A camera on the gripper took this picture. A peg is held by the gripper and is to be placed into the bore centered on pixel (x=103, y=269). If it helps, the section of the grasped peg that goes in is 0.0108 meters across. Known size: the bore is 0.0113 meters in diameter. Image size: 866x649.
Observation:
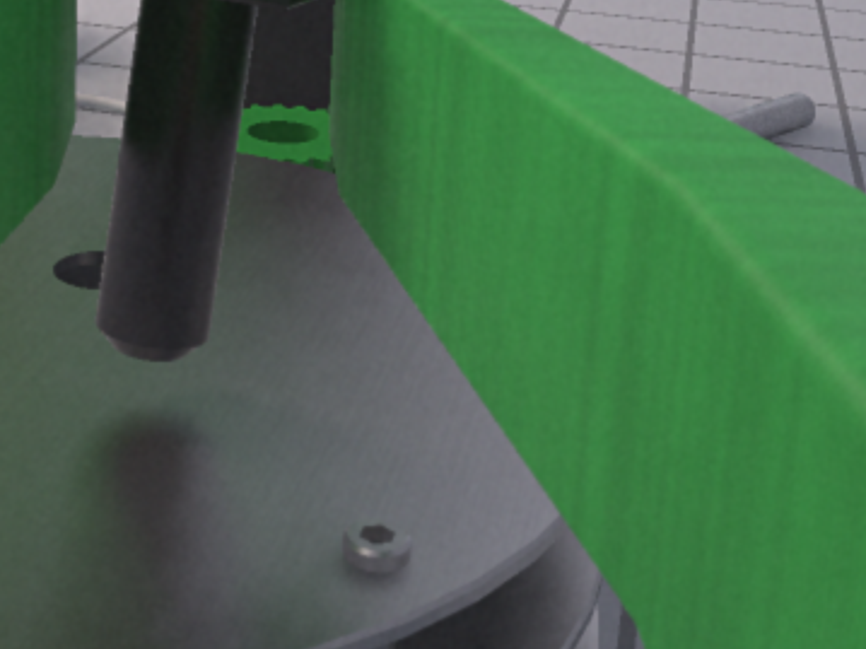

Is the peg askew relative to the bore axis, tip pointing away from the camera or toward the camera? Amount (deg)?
6° toward
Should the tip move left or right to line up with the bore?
Left
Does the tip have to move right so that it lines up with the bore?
No
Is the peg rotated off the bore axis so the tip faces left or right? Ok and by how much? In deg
7° left
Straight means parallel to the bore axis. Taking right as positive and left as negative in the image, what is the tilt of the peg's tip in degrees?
-7°
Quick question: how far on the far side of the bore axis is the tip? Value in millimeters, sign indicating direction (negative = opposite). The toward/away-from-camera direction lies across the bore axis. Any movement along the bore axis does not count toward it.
-29.3
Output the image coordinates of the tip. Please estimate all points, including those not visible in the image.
[149, 348]
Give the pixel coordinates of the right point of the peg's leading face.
[185, 352]
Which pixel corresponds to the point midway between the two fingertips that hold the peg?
[205, 23]
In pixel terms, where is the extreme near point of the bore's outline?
[102, 290]
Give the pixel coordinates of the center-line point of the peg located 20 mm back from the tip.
[179, 140]
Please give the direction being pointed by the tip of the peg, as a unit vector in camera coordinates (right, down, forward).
[-0.14, 0.99, 0.10]
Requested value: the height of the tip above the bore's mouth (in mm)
4.4
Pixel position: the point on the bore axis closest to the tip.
[104, 231]
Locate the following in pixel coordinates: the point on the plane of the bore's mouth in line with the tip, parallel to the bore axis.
[148, 392]
